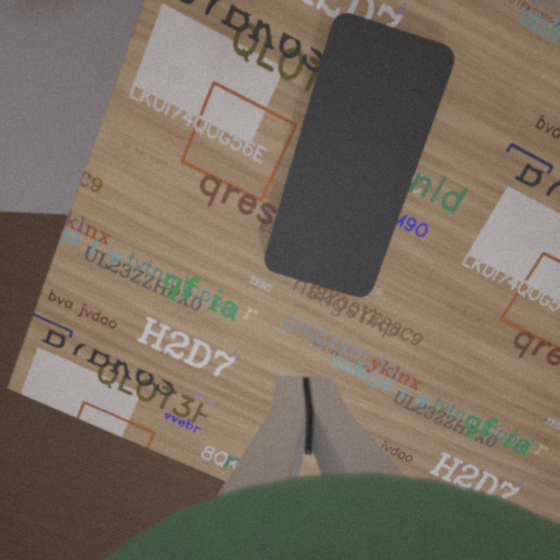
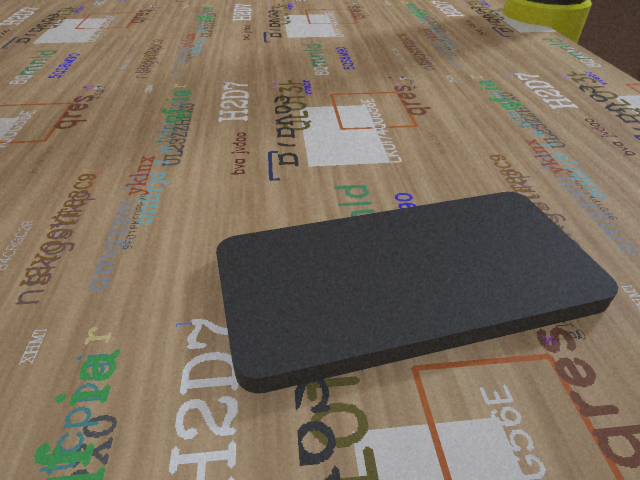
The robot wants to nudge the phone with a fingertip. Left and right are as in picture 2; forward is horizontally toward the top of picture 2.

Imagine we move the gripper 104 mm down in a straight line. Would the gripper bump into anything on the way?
Yes
